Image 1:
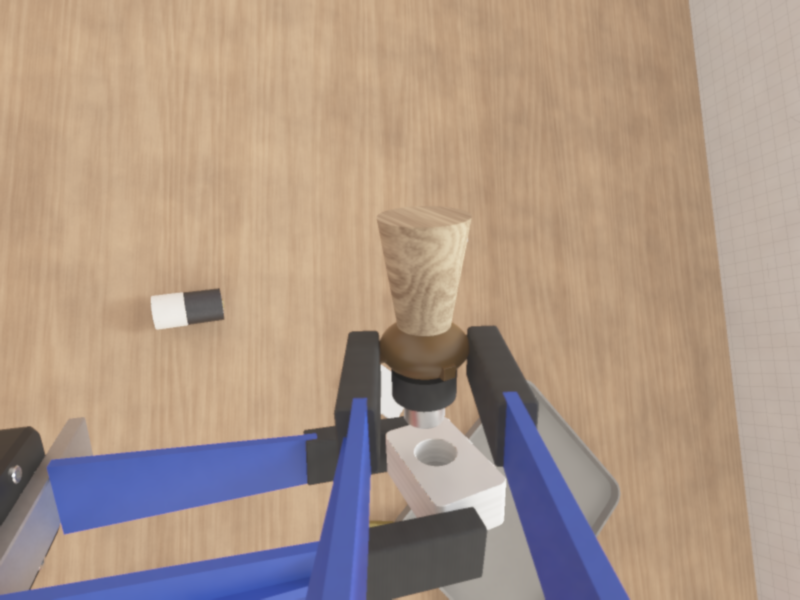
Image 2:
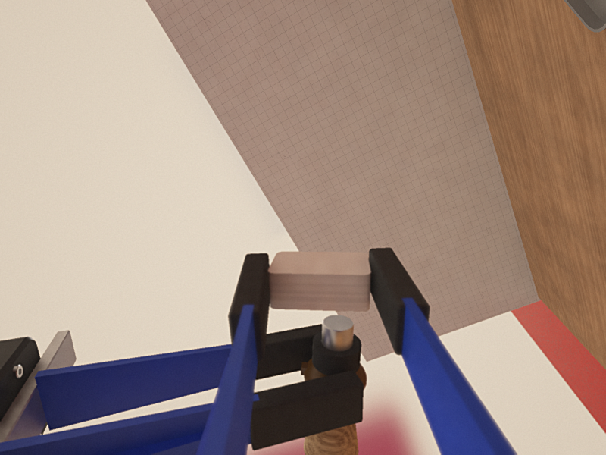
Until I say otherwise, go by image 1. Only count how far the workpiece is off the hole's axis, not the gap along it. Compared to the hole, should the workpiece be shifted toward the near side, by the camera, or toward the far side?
Toward the near side, 4.1 mm.
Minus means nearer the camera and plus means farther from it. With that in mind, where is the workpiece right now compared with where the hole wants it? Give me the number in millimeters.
+4.1 mm
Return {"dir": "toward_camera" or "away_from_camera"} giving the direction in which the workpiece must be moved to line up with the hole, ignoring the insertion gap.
{"dir": "toward_camera"}
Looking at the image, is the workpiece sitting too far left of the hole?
Yes
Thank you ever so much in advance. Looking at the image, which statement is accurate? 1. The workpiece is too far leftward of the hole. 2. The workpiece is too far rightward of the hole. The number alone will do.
1
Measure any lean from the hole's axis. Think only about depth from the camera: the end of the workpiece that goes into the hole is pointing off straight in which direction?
Away from the camera
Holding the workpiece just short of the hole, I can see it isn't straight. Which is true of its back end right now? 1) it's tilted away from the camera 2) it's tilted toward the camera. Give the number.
2
